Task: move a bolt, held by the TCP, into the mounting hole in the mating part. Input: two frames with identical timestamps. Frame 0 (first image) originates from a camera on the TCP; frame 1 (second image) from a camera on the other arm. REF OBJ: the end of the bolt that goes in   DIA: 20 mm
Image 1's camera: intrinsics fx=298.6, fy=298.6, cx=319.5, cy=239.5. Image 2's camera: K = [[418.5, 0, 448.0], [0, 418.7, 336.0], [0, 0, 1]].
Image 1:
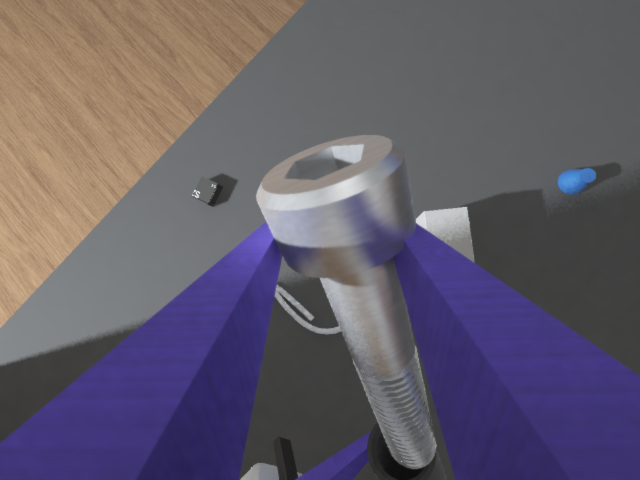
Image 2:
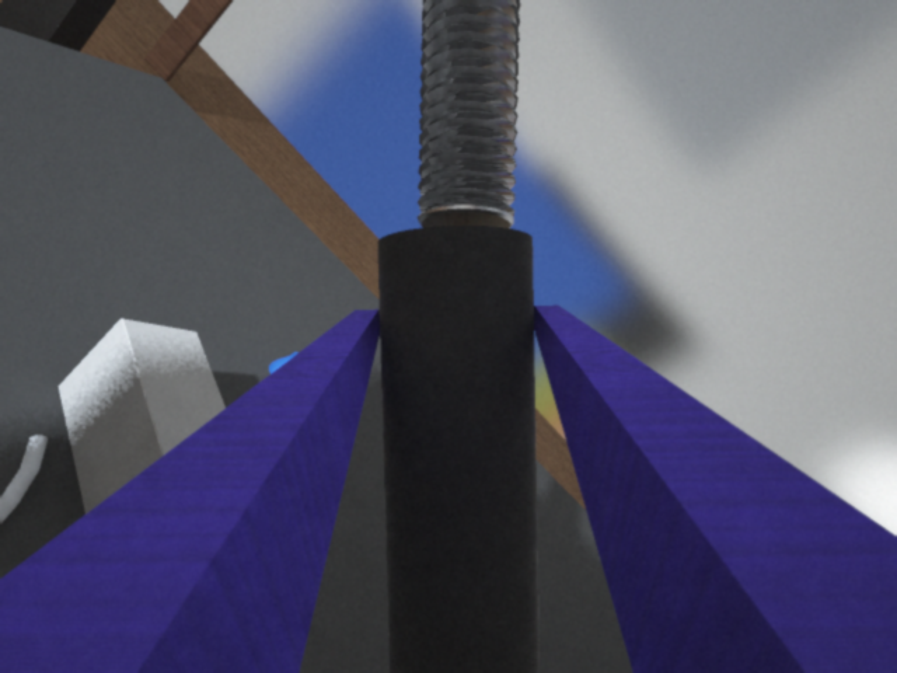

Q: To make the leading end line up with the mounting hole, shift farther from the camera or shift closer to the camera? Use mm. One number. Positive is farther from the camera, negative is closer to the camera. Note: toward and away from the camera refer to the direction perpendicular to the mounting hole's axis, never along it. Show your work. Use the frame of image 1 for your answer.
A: Image 1: leading end at [411, 442], mounting hole at [400, 448]
Image 2: leading end at [465, 225], mounting hole at [454, 243]
Let g be the gap along the axis, d the offset away from image 1's camera, and s the offset to the right in image 1
s ≈ 5.4 mm
In image 1 it looks 0.0 mm out along the axis: 0.42 g + 0.91 d - 0.04 s = 0.0
In image 2 it looks 3.3 mm out along the axis: 0.98 g - 0.02 d - 0.18 s = 3.3
Solving: g = 4.3 mm, d = -1.8 mm
=> 1.8
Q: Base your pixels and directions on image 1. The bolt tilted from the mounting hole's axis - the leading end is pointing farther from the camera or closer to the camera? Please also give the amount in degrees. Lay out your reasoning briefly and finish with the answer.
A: Leading end at [411, 442]
50 mm back along its center line: [390, 373]
If it were straight, that would be at [381, 370]
The difference has a component of 5.7 px closer to the camera
At about 2.75 px/mm, that's 5.7 / 2.75 = 2.1 mm
Its tail end leans asin(2.1 / 50) = 2° that way, so its leading end points farther from the camera
=> 2° farther
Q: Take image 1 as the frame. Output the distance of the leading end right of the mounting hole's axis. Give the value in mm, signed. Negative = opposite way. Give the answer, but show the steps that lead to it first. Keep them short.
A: Leading end at [411, 442], mounting hole at [400, 448]
Gap along the axis ≈ 4.4 mm
Pushed straight in, it lands at [413, 447]
Its miss has a component of 12.8 px right
Scale that way ≈ 2.36 px/mm
Offset = 12.8 / 2.36 = 5.4 mm
=> 5.4
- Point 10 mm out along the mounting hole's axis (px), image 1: [394, 436]
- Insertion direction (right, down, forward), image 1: [0.35, 0.80, 0.48]
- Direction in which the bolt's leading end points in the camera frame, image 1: [0.30, 0.80, 0.52]
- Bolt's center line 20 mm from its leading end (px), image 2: [468, 127]
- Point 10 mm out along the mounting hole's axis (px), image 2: [453, 189]
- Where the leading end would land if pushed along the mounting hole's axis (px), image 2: [466, 247]
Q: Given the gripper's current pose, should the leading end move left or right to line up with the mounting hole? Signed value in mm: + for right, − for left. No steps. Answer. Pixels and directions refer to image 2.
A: -2.2
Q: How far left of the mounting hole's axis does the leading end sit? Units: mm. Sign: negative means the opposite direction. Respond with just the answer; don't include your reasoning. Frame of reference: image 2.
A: -2.2
